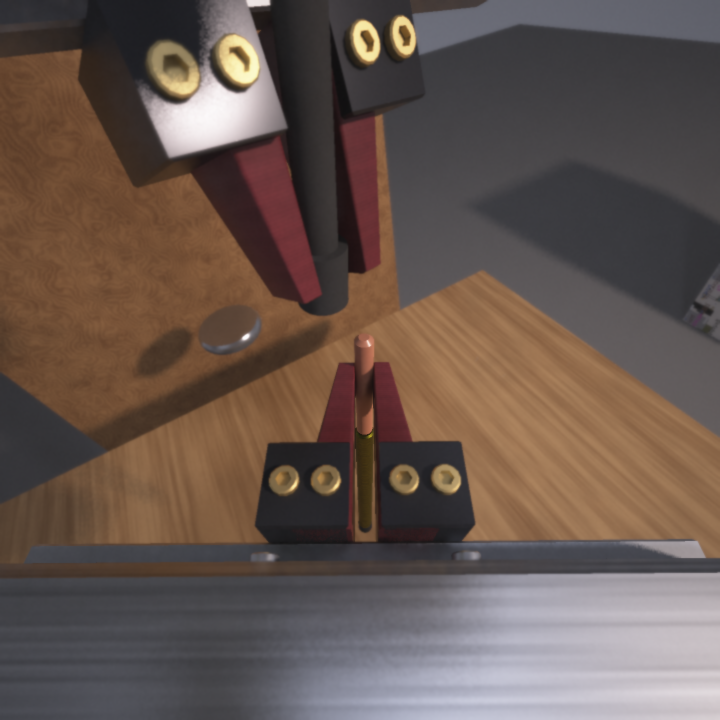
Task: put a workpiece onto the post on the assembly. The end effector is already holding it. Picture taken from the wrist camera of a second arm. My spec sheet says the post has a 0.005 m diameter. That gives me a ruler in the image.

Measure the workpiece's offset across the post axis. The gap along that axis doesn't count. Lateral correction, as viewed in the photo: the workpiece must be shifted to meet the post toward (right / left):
Right

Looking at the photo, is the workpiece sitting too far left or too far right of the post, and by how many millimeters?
Too far left, 9.0 mm
